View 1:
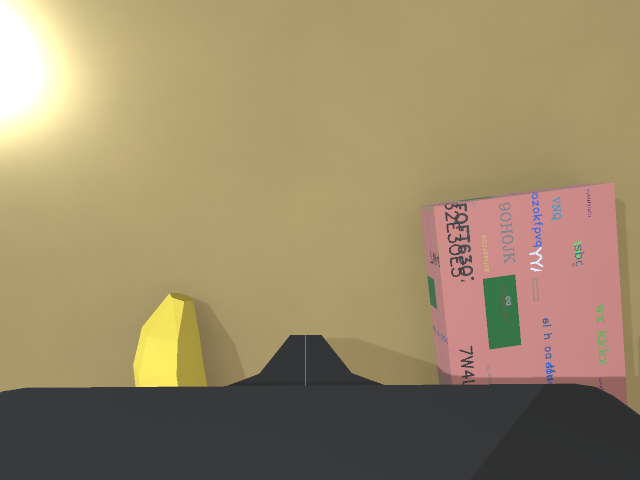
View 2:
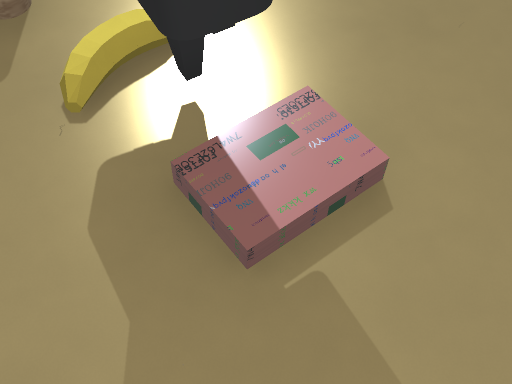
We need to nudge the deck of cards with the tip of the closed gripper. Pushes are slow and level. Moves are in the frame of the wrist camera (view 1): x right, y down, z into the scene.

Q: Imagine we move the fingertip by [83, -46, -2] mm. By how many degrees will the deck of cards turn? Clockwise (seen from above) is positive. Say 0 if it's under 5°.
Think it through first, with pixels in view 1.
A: The push goes from [305, 346] to [534, 221].
In view 1, it goes mostly right.
The center of mass is at [521, 312]. Projected to the push's height, it's at [528, 315].
The push's line passes above the center of mass.
Pushing right, above the center of mass, turns it clockwise.
Answer: 41

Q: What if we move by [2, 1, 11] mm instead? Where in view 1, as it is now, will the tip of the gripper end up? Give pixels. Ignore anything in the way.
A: [310, 340]

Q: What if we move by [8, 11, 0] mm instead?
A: [328, 376]

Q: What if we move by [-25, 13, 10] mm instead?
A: [243, 373]

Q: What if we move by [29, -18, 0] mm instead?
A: [384, 298]
